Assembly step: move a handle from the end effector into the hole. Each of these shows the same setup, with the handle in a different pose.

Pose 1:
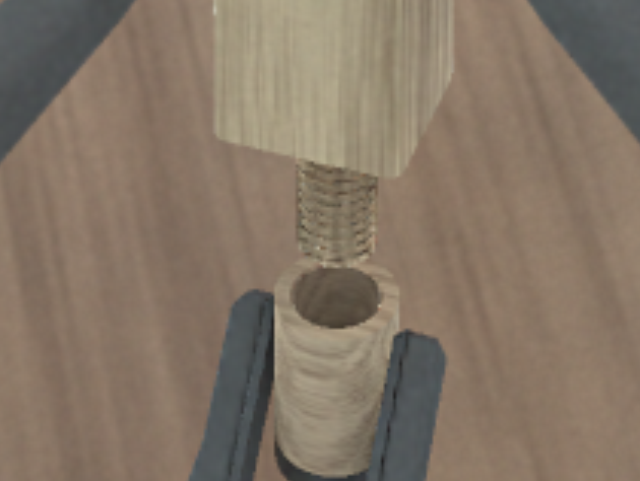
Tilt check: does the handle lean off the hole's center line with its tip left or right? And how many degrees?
right, 0.5 deg
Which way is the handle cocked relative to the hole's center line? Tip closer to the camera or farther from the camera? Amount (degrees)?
farther, 0.8 deg
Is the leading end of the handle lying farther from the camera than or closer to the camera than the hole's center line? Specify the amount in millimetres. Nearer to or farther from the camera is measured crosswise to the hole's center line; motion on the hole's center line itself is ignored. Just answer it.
farther, 1.9 mm

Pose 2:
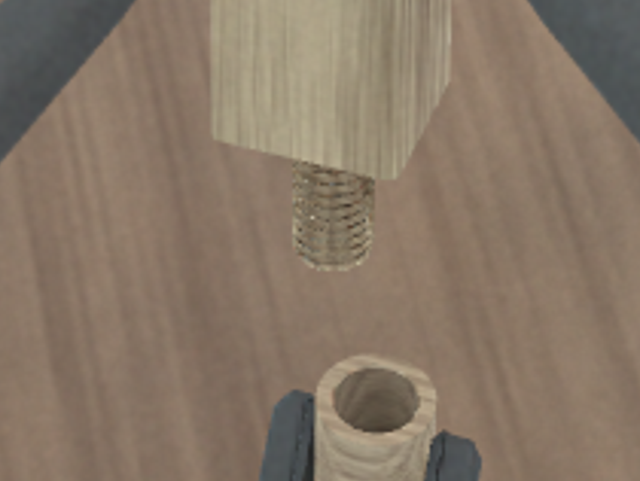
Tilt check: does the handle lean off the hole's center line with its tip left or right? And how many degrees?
0.0 deg
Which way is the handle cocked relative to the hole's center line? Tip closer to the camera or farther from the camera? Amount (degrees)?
farther, 1.1 deg
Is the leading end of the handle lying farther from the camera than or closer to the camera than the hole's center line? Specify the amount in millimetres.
closer, 0.3 mm

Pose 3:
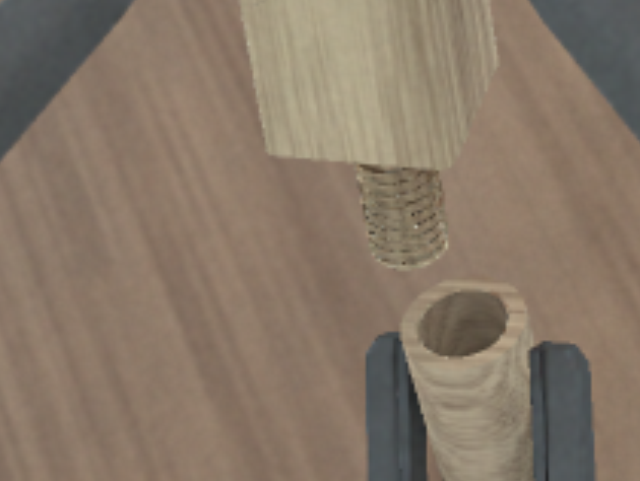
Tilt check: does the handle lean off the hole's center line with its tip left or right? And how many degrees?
left, 4.9 deg
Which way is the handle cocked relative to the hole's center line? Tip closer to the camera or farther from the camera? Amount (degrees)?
farther, 1.1 deg
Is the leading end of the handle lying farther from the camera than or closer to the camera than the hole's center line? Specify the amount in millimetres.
farther, 4.9 mm

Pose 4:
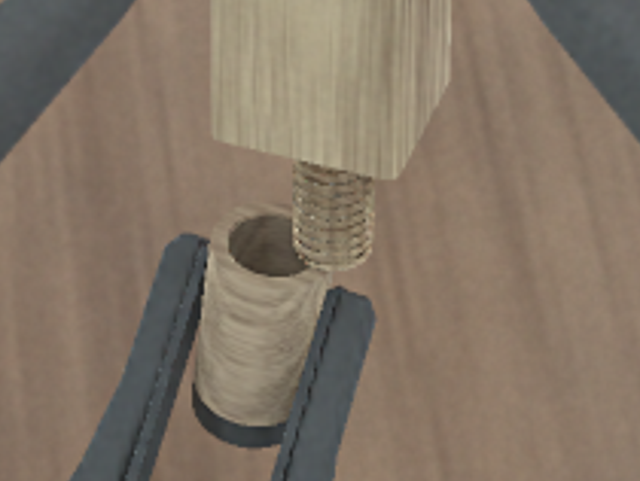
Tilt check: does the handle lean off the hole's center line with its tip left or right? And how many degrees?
right, 6.8 deg
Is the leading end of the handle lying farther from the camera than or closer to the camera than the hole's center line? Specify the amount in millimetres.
farther, 0.5 mm

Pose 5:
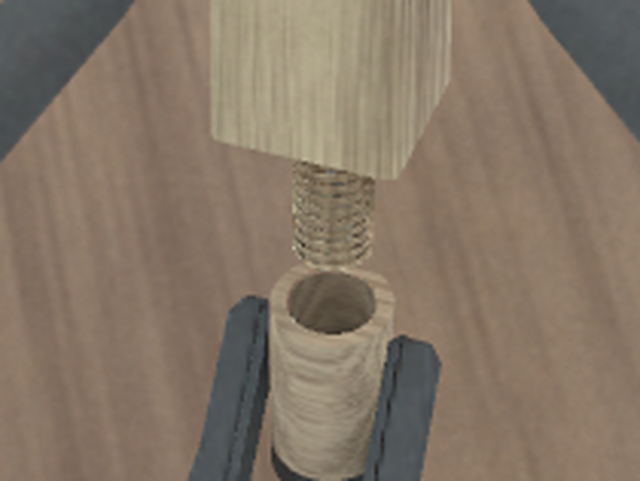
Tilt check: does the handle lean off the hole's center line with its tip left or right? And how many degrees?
0.0 deg
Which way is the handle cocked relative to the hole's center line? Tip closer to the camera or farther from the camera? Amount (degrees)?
0.0 deg
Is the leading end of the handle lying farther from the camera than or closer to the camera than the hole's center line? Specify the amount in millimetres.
0.0 mm

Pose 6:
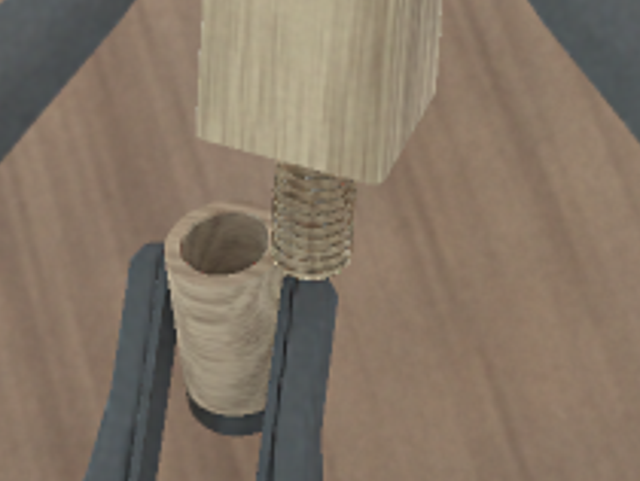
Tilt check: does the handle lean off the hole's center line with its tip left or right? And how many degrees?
left, 8.3 deg
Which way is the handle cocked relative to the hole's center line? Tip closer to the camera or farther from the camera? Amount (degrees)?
closer, 3.8 deg
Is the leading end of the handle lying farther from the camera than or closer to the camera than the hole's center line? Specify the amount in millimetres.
closer, 7.4 mm
